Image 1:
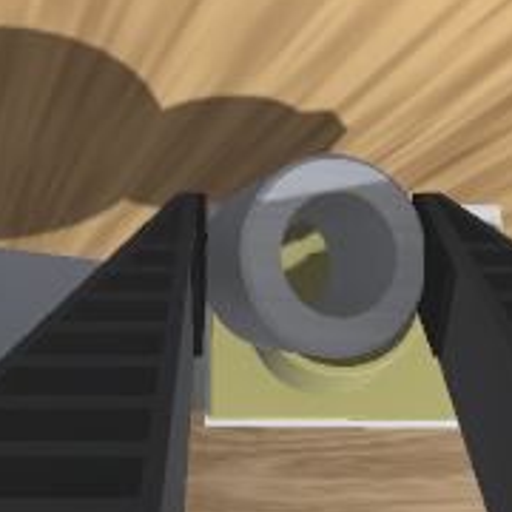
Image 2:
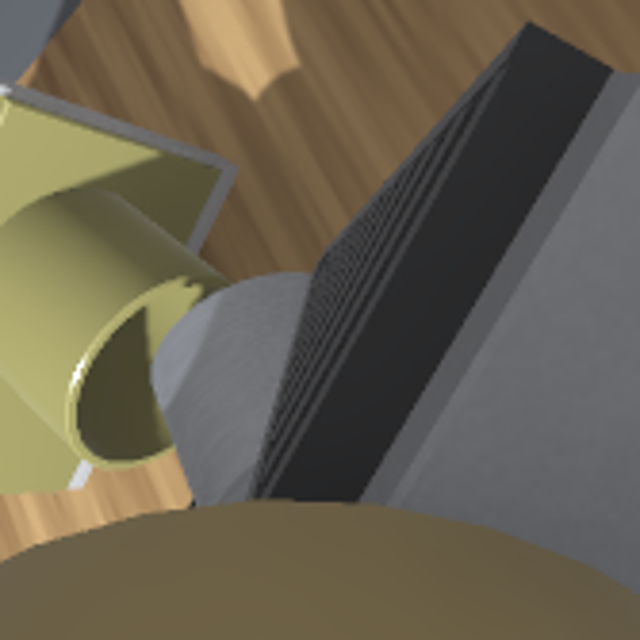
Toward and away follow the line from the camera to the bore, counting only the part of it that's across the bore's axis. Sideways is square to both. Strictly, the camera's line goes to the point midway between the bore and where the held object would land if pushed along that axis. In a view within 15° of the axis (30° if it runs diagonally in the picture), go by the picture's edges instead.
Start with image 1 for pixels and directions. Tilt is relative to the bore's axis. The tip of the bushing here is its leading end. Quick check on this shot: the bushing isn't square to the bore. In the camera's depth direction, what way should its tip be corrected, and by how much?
Toward the camera, 7°
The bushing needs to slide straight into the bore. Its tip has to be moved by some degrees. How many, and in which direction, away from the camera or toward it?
7 degrees, toward the camera.
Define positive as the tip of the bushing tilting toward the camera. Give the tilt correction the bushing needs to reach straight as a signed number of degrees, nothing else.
7
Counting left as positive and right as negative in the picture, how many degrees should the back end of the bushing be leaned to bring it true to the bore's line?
21°
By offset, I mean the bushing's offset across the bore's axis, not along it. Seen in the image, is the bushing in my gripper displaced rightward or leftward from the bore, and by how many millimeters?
Leftward, 12 mm
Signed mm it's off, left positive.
12 mm
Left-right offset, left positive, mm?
12 mm
